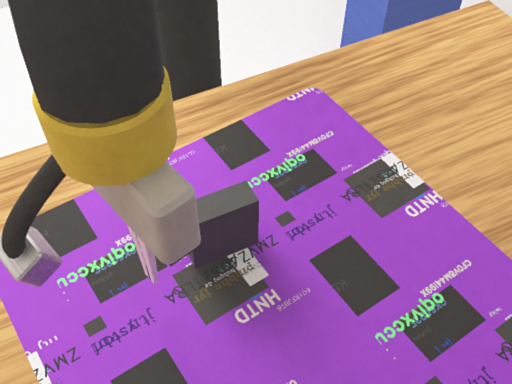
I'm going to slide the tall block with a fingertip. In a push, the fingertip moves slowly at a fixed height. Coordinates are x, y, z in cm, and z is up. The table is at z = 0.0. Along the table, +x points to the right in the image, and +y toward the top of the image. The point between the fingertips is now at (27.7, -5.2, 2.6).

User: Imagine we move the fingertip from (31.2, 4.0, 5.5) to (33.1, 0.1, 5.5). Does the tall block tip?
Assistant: Yes
